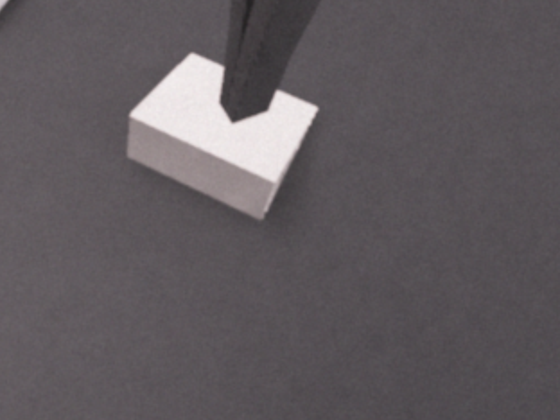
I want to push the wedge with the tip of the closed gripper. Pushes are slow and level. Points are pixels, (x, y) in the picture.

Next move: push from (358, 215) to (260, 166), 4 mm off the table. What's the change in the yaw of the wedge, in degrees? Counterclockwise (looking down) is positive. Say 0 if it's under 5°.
0
